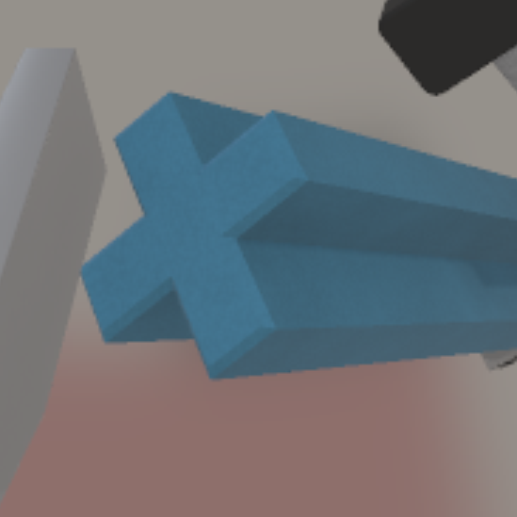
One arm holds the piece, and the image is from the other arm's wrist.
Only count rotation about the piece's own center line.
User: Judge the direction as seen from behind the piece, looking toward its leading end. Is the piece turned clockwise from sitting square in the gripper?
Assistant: yes

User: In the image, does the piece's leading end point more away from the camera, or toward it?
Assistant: toward

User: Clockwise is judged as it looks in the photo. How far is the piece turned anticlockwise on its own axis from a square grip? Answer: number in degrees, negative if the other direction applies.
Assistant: +5

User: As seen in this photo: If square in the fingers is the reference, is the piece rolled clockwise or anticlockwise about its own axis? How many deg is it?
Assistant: 5° anticlockwise

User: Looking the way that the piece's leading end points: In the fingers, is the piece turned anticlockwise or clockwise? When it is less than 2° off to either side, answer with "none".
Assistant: clockwise
